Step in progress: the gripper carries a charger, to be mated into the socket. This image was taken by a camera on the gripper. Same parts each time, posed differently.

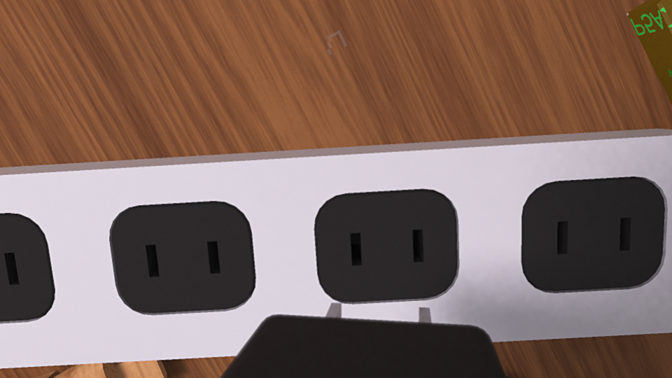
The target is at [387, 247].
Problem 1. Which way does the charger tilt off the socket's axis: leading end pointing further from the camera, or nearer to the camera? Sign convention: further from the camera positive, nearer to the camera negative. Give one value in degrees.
5
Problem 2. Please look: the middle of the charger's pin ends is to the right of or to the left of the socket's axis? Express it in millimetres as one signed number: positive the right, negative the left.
-4.6
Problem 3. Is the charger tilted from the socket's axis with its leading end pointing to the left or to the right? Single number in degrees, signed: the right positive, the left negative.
7
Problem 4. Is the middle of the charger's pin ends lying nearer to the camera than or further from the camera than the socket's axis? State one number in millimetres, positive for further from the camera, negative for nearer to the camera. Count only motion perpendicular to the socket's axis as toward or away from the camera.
2.0
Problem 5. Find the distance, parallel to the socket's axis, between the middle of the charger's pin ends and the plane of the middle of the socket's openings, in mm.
29.8 mm

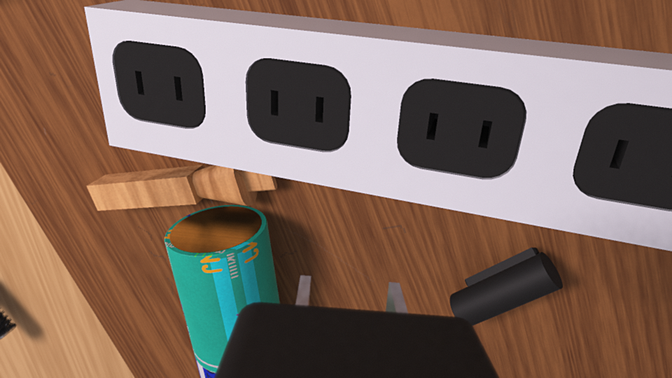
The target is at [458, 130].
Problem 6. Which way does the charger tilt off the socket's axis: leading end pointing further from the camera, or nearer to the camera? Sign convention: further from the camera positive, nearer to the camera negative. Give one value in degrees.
17
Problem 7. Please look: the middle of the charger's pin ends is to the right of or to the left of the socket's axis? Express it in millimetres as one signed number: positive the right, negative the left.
-8.3
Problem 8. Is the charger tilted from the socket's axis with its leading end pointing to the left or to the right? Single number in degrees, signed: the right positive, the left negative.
-14
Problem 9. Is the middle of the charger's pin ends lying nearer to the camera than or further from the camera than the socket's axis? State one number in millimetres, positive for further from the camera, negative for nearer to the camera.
6.9
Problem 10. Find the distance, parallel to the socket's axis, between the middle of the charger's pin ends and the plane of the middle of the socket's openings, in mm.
62.5 mm

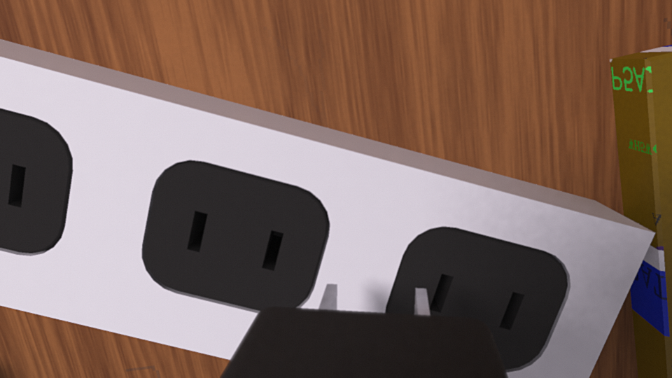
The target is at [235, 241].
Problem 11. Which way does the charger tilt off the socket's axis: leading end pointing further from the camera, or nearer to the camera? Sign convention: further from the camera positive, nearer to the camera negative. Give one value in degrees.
1
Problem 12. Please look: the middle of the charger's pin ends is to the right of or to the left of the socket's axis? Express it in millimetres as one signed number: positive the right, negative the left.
23.0
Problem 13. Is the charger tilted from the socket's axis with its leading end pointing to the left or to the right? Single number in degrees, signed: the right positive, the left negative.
7
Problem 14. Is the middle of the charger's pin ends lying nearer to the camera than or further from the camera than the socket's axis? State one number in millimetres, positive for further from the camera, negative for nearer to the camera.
1.8
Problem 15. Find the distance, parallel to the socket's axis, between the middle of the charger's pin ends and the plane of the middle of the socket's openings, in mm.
11.4 mm

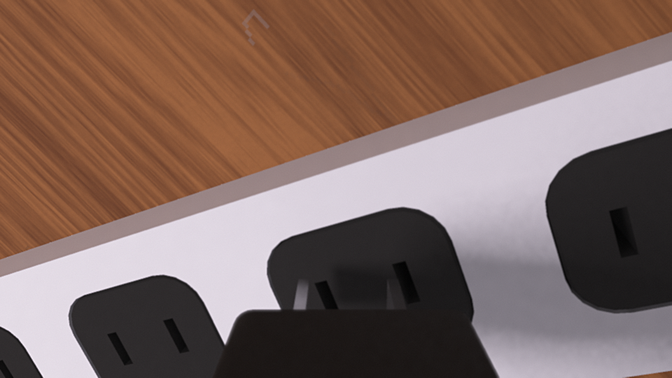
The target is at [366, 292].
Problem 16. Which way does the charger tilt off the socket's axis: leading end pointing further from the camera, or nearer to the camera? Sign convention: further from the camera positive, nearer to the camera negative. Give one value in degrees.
8
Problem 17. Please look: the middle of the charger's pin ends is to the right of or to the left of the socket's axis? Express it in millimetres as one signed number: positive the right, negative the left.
-2.3
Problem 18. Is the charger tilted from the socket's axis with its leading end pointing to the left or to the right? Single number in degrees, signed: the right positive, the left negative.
-11
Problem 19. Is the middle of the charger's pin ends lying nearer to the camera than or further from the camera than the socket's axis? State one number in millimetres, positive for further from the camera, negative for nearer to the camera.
-0.1
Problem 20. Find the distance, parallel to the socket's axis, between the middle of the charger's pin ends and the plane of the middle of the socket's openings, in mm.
3.4 mm

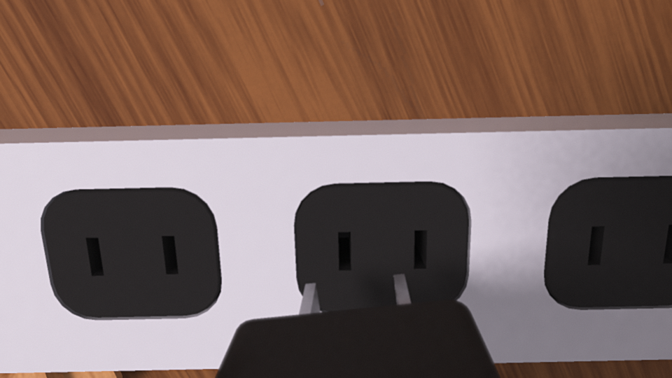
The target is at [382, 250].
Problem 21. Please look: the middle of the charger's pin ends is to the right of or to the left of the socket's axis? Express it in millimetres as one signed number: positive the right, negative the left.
-5.1
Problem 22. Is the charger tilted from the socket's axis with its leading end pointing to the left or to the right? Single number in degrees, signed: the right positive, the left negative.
2
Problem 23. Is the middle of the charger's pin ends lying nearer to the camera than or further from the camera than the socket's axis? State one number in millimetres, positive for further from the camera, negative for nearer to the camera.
1.7
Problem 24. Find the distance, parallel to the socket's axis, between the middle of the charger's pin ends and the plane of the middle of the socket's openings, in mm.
12.2 mm
